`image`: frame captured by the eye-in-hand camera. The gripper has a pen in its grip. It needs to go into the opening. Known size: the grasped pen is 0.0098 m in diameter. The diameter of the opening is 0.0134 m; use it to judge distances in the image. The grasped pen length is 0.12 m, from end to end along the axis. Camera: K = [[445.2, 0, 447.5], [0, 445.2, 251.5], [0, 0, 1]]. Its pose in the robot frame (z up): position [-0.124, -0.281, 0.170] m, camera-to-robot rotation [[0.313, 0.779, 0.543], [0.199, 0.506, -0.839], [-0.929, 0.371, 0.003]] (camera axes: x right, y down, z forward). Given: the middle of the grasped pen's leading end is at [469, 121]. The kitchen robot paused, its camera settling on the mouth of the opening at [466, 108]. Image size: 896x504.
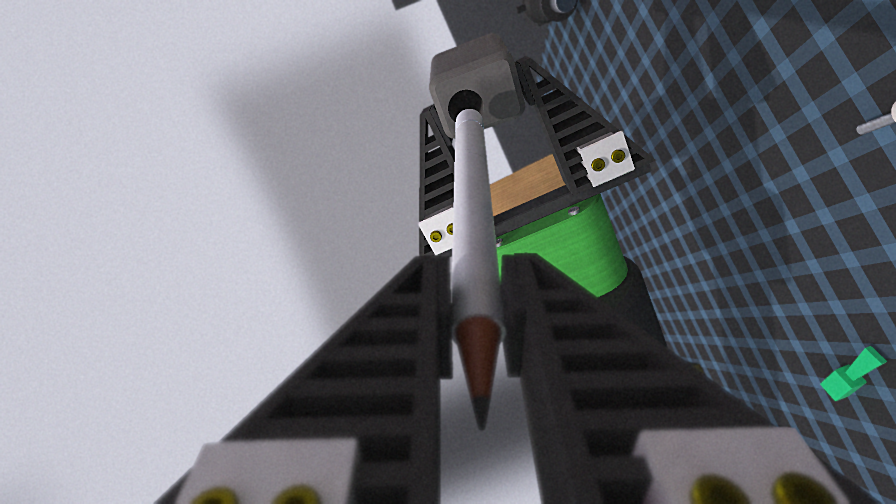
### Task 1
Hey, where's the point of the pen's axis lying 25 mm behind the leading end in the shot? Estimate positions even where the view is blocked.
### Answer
[470, 150]
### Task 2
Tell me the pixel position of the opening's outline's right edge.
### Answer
[483, 104]
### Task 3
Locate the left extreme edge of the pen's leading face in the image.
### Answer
[458, 123]
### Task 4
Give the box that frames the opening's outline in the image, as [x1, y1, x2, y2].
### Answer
[448, 89, 483, 125]
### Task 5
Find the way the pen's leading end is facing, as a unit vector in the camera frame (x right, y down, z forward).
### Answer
[0.02, -0.61, 0.80]
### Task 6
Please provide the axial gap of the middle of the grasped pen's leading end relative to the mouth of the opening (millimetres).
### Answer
8 mm
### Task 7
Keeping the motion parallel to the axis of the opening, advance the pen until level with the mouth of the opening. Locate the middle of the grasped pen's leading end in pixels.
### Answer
[468, 114]
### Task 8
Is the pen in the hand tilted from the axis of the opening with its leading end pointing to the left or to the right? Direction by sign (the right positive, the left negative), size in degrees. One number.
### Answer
2
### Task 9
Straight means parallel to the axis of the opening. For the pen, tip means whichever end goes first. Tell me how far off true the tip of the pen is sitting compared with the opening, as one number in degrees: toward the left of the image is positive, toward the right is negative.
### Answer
-2°
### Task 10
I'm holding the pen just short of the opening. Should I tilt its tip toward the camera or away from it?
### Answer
Away from the camera.
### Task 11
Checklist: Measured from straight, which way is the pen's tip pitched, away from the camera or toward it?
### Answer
The tip is pitched 2° toward the camera.
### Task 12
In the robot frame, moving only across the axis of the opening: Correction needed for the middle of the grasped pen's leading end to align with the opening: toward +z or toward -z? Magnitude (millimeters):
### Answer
0 mm
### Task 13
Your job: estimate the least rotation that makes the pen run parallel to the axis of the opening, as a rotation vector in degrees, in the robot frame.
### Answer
[-3, 0, 2]
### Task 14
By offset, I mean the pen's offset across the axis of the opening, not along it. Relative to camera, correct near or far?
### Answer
Near
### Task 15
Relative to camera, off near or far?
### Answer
Far
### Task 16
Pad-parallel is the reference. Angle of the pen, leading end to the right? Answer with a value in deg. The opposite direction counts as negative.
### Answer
2
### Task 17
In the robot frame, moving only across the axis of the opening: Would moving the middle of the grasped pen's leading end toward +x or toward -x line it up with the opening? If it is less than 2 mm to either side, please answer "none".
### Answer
-x
